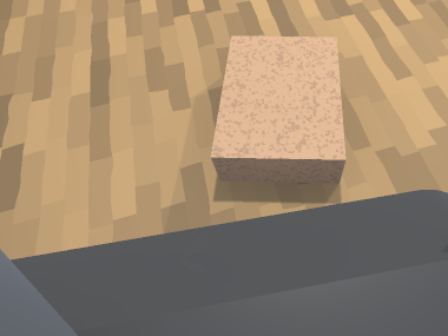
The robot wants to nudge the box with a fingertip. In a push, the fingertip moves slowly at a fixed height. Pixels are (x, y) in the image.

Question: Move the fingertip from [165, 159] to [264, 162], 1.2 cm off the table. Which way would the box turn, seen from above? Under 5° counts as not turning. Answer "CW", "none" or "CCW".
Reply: CCW
